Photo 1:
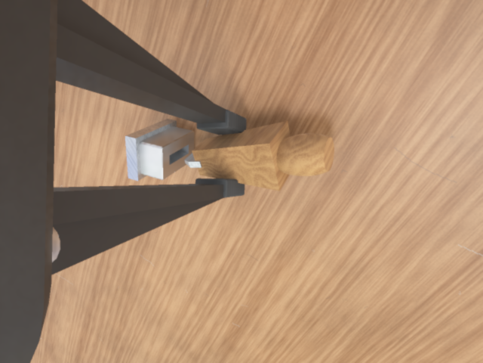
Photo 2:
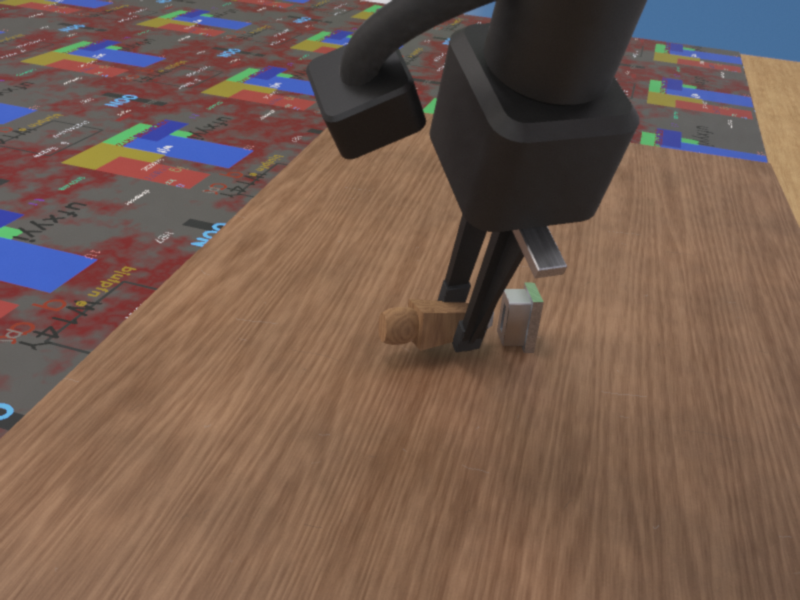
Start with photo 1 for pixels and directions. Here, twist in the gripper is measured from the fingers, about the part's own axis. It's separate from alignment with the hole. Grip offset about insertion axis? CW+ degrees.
-31°
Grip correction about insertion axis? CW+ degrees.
+31°
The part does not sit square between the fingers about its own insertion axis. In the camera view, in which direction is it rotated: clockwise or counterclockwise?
Counterclockwise
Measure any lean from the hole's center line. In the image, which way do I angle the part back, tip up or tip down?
Tip up
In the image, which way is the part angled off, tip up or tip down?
Tip down
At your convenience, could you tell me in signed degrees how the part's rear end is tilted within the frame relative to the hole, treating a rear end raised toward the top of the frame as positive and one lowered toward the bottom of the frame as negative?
+12°
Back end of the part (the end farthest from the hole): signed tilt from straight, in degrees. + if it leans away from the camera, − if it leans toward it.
-10°
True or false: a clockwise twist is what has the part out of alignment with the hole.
False
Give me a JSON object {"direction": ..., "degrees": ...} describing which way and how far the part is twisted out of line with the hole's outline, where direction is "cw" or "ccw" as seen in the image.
{"direction": "ccw", "degrees": 9}
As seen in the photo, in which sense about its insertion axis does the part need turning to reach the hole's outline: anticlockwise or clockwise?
clockwise
